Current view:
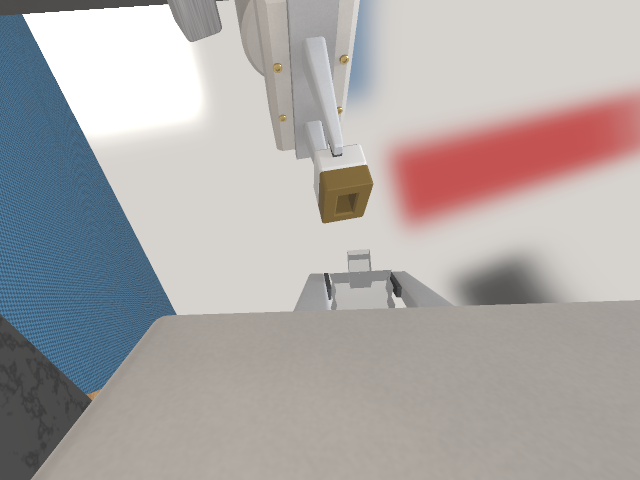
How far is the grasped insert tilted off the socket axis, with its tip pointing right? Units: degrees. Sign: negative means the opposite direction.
11
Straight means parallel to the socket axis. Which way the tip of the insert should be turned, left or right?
It should be turned to the left.
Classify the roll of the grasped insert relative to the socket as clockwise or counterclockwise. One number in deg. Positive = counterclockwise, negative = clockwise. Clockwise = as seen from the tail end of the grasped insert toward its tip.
10
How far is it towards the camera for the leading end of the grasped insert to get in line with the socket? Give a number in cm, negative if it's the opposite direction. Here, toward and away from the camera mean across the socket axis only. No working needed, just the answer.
-1.2
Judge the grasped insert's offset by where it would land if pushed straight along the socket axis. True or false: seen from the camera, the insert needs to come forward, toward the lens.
False
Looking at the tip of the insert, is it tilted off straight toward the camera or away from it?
Toward
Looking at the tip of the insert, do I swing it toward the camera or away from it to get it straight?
Away
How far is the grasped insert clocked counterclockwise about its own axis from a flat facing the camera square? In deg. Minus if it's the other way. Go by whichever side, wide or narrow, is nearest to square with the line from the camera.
-1
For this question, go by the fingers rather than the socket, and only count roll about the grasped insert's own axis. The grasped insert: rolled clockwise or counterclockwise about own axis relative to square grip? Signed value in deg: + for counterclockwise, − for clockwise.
10
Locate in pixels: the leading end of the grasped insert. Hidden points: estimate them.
[358, 255]
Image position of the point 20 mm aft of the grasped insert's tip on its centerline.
[362, 303]
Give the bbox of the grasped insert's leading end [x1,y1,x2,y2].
[347, 249, 369, 260]
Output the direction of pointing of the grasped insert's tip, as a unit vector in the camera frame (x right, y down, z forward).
[-0.03, -0.96, 0.27]
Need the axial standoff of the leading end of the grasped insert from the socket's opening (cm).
3.1 cm
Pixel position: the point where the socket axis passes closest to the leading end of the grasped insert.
[362, 263]
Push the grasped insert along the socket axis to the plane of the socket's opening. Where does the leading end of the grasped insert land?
[341, 192]
